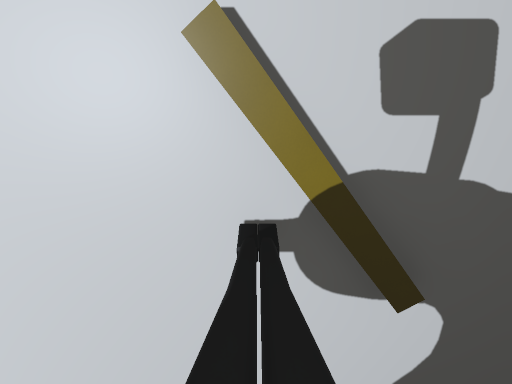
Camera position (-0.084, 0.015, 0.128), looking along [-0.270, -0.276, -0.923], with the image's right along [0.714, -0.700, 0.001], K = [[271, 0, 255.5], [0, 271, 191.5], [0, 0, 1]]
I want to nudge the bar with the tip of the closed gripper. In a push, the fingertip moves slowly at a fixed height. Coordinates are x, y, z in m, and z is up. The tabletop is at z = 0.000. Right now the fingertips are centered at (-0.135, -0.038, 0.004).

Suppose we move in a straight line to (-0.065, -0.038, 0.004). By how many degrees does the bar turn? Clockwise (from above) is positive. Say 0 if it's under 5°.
19

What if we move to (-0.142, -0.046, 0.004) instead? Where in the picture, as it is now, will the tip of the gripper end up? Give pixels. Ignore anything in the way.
(258, 246)

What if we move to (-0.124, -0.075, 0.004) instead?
(318, 259)
